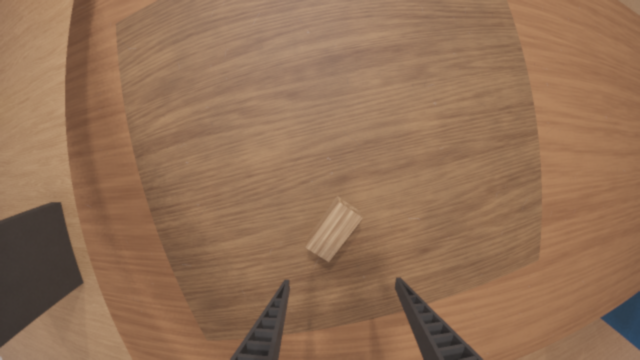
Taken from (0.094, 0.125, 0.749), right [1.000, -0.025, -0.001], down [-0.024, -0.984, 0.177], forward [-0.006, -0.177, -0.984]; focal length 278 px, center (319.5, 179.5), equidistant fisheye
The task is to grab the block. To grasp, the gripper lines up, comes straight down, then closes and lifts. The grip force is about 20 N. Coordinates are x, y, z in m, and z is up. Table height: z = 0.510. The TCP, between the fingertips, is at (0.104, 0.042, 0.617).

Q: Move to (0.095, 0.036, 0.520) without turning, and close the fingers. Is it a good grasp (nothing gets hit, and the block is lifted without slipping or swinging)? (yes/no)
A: yes

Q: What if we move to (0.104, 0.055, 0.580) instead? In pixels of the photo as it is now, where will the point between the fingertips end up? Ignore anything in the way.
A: (339, 238)

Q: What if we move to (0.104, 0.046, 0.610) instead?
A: (342, 272)

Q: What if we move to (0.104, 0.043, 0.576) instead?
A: (338, 253)

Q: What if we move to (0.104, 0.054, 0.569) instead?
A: (338, 233)

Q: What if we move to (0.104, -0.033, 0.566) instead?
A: (337, 327)

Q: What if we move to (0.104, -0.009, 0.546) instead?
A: (336, 291)

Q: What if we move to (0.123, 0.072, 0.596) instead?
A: (372, 220)
